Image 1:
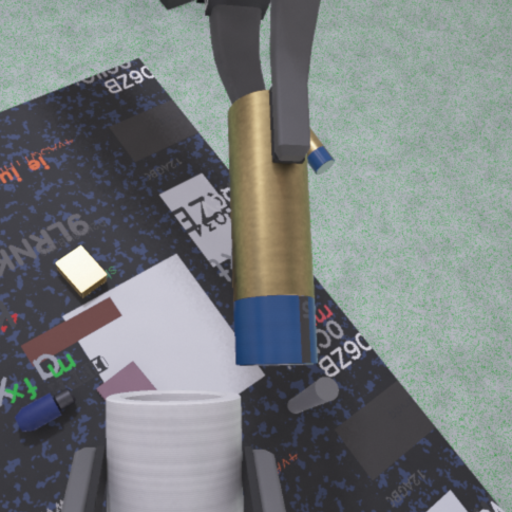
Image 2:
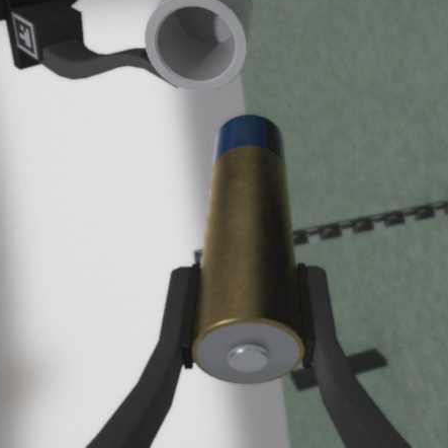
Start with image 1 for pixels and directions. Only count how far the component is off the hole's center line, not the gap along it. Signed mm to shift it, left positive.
25 mm
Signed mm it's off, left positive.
-25 mm
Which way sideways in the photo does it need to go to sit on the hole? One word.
left
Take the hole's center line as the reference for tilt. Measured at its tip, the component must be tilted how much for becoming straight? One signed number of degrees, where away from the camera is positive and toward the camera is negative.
+2°
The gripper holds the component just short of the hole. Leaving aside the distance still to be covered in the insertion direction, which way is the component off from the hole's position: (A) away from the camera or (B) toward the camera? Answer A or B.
A
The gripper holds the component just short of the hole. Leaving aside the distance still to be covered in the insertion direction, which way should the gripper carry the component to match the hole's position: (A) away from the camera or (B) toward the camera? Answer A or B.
B
